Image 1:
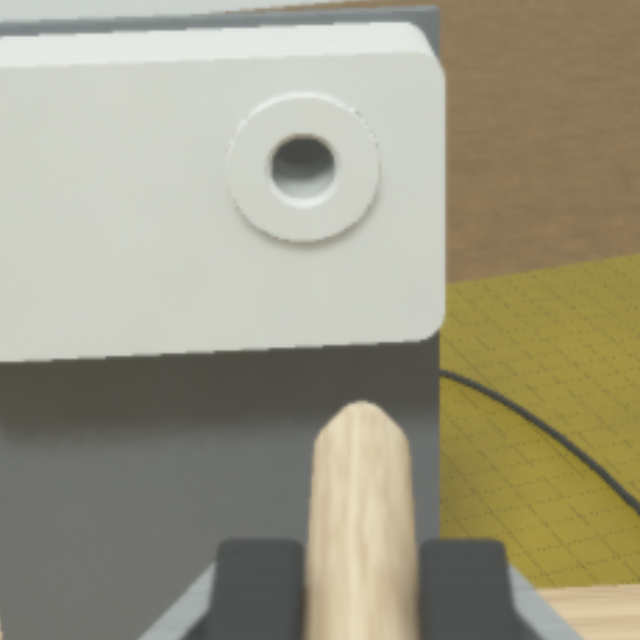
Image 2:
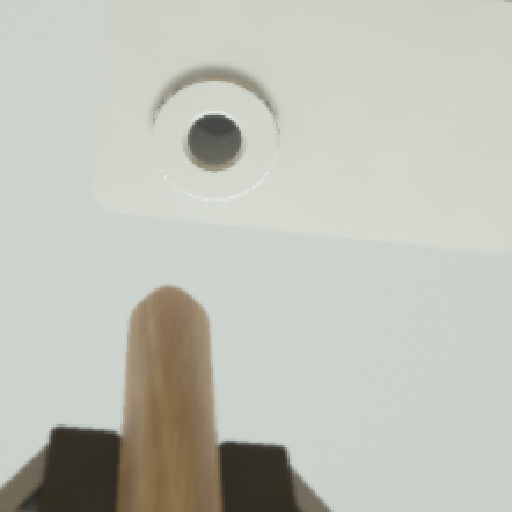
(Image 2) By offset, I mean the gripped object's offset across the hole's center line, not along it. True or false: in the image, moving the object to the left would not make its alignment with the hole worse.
False
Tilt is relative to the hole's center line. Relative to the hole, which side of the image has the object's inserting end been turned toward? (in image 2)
Left
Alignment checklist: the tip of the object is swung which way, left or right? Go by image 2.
left
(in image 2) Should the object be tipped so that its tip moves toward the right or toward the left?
Its tip should move toward the right.
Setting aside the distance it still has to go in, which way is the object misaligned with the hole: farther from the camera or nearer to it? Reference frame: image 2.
Nearer
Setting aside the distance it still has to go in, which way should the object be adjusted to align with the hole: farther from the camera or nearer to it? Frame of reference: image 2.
Farther
